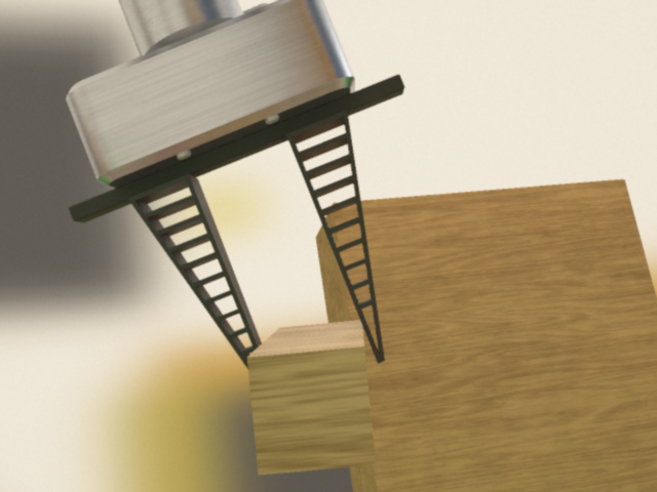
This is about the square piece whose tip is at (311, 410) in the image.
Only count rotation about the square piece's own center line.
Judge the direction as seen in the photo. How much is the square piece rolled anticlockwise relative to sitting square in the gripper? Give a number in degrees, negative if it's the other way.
-16
